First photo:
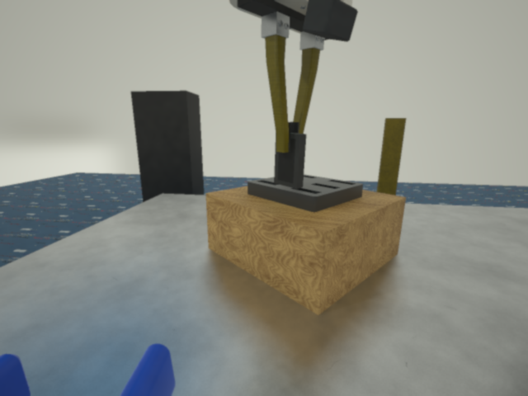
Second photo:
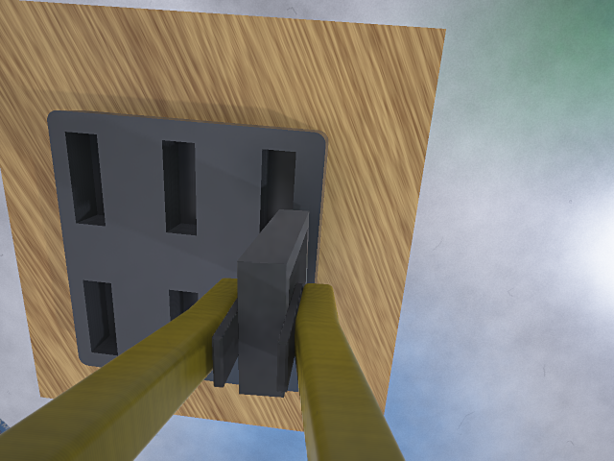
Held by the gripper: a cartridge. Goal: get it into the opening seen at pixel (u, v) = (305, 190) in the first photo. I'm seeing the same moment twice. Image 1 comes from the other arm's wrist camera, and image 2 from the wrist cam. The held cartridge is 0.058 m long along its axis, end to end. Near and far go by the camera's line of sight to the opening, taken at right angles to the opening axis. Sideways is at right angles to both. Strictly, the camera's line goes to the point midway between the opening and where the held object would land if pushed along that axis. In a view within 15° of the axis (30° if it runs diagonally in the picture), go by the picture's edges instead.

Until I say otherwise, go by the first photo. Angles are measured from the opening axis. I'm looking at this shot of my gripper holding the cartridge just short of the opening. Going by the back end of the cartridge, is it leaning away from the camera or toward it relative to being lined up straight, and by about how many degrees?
Toward the camera, 3°
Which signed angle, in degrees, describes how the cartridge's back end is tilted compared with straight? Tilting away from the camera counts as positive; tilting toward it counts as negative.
-3°
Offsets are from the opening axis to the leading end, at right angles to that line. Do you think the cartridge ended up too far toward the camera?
No
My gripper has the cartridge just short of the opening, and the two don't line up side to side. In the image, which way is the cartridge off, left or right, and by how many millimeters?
Left, 20.2 mm
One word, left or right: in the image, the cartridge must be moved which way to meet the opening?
right
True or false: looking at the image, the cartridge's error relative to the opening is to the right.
False
